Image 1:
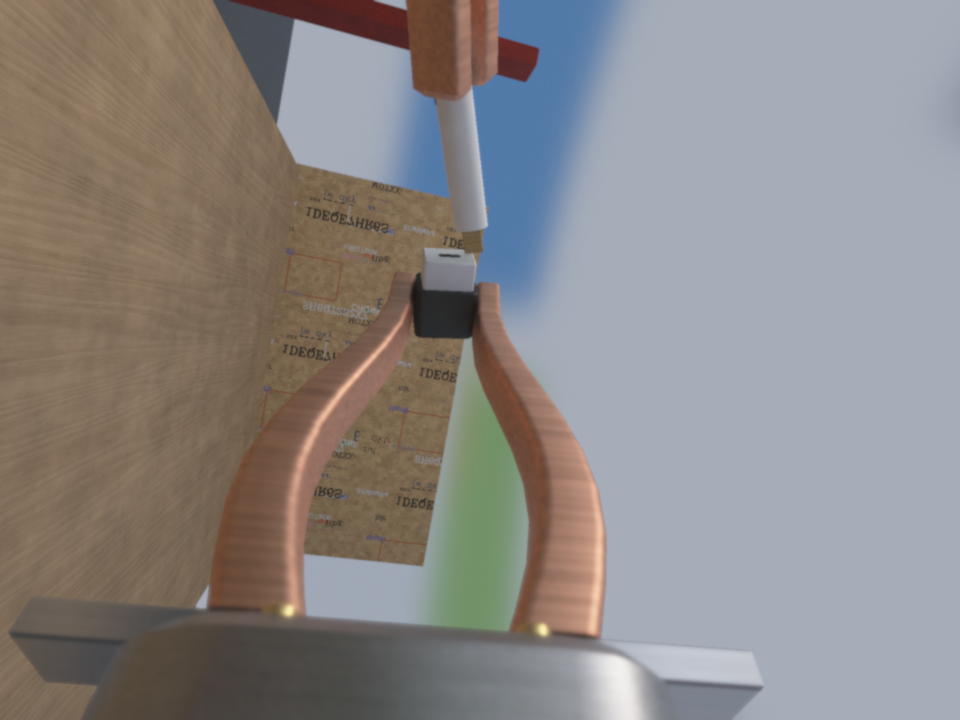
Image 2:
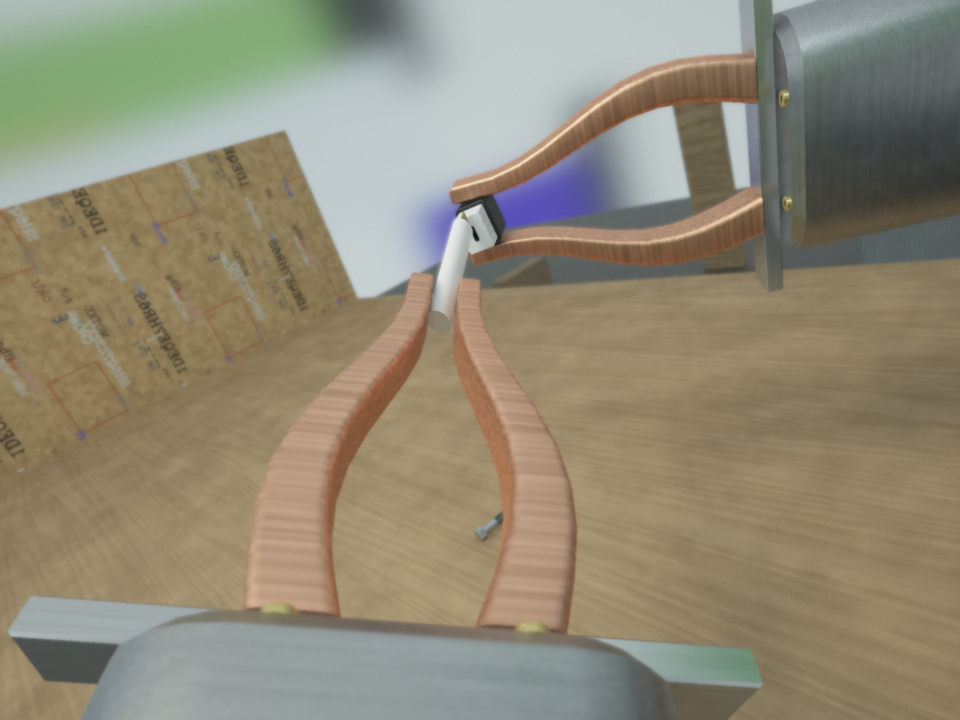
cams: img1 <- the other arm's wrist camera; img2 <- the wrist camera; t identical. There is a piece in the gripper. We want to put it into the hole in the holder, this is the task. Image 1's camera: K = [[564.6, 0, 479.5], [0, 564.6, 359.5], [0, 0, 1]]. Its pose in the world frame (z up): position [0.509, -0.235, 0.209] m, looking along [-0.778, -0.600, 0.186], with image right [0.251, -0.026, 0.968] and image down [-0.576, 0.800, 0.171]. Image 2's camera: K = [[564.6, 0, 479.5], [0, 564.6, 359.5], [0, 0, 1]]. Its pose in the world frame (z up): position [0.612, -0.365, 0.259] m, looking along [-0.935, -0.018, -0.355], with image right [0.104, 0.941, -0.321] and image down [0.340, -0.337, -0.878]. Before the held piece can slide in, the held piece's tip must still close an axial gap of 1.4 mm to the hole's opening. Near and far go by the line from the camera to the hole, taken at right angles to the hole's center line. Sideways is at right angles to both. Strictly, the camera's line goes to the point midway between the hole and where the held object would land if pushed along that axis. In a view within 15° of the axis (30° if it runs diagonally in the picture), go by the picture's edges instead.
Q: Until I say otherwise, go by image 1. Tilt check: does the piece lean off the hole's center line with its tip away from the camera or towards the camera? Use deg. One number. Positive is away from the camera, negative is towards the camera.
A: -2
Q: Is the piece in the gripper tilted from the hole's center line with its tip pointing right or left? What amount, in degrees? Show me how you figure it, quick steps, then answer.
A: Tip at [474, 252]
30 mm back along its center line: [459, 142]
If it were straight, that would be at [488, 143]
The difference has a component of 28.1 px left
At about 3.91 px/mm, that's 28.1 / 3.91 = 7.2 mm
Its back end leans asin(7.2 / 30) = 14° that way, so its tip points right
=> right, 14°
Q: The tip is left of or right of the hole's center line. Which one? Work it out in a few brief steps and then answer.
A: Tip at [474, 252], hole at [449, 255]
Gap along the axis ≈ 1.4 mm
Pushed straight in, it lands at [473, 257]
Its miss has a component of 24.2 px right
Scale that way ≈ 3.51 px/mm
Offset = 24.2 / 3.51 = 6.9 mm
=> right
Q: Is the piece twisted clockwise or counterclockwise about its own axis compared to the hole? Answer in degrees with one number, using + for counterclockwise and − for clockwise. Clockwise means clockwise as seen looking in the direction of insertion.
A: -9
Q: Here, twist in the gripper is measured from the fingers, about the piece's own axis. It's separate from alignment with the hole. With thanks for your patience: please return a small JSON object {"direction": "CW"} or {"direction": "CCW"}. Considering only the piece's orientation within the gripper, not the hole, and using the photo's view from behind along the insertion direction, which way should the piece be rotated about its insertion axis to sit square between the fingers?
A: {"direction": "CW"}
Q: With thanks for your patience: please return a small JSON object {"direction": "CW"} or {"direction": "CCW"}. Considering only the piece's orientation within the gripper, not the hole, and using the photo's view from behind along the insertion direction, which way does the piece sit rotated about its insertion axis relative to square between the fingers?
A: {"direction": "CCW"}
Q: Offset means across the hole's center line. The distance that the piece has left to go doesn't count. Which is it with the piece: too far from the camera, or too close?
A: Too far from the camera, 1.1 mm.
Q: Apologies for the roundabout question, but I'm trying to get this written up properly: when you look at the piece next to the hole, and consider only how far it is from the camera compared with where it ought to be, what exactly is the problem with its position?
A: It's too far from the camera
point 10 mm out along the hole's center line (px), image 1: [452, 222]
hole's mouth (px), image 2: [474, 233]
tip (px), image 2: [465, 218]
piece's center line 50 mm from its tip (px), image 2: [442, 308]
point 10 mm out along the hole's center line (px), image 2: [469, 243]
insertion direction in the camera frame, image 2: [0.17, -0.54, 0.83]
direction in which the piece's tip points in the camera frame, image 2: [0.12, -0.72, 0.68]
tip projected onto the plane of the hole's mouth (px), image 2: [466, 216]
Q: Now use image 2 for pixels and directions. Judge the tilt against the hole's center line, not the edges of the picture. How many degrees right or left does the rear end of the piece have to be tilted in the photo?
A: 8° left.
